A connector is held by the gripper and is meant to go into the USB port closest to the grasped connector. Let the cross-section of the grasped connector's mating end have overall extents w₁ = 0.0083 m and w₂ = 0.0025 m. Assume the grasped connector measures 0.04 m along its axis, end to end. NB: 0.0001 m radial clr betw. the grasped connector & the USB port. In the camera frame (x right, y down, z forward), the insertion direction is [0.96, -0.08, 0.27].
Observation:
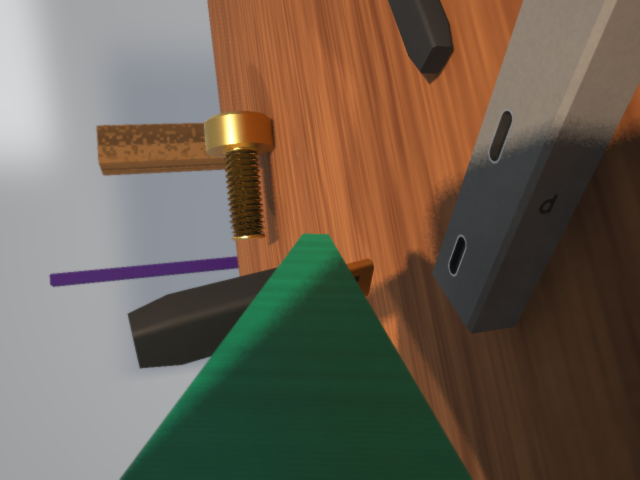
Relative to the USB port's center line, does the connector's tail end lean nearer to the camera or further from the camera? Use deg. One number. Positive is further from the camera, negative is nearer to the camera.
-5

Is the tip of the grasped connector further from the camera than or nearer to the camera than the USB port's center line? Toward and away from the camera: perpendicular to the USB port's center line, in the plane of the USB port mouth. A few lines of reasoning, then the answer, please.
Tip at [368, 277], USB port at [457, 255]
Gap along the axis ≈ 18.9 mm
Pushed straight in, it lands at [464, 266]
Its miss has a component of 5.6 px nearer to the camera
Scale that way ≈ 2.85 px/mm
Offset = 5.6 / 2.85 = 2.0 mm
=> Nearer

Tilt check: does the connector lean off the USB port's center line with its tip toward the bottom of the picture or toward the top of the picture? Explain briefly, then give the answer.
Tip at [368, 277]
30 mm back along its center line: [198, 323]
If it were straight, that would be at [192, 297]
The difference has a component of 26.3 px toward the bottom of the picture
At about 6.46 px/mm, that's 26.3 / 6.46 = 4.1 mm
Its tail end leans asin(4.1 / 30) = 8° that way, so its tip points toward the top of the picture
=> Up

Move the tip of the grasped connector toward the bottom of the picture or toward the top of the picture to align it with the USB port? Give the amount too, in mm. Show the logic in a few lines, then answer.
Tip at [368, 277], USB port at [457, 255]
Gap along the axis ≈ 18.9 mm
Pushed straight in, it lands at [464, 266]
Its miss has a component of 11.5 px toward the bottom of the picture
Scale that way ≈ 5.4 px/mm
Offset = 11.5 / 5.4 = 2.1 mm
=> Up, 2.1 mm
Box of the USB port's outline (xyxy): [449, 236, 465, 274]
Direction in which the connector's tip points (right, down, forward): [0.91, -0.21, 0.37]
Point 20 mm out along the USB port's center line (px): [357, 266]
